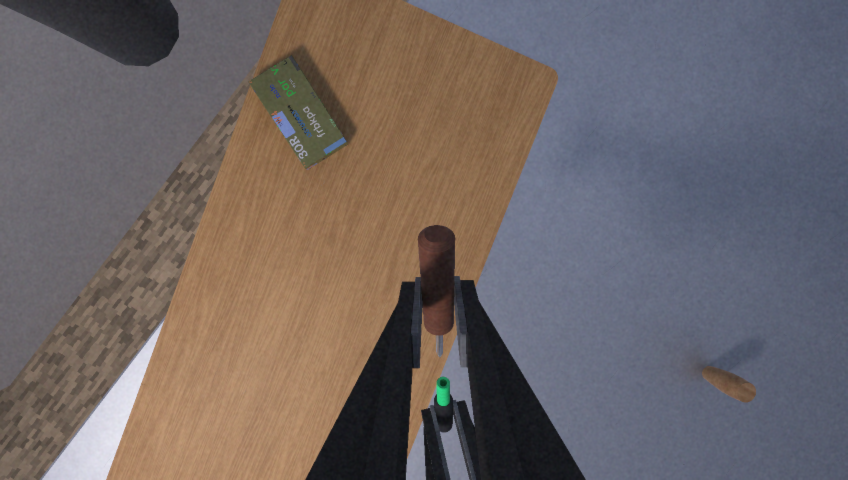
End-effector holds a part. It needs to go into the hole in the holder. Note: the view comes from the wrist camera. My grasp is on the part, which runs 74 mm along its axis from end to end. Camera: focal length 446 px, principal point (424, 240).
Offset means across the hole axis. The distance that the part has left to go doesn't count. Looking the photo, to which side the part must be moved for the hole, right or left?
Right

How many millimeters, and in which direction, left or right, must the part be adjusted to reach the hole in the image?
1.2 mm, right

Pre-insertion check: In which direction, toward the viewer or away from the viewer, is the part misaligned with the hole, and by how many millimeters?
Away from the viewer, 2.0 mm

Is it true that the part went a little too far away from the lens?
Yes

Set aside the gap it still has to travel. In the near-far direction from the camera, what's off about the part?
It's too far from the camera.
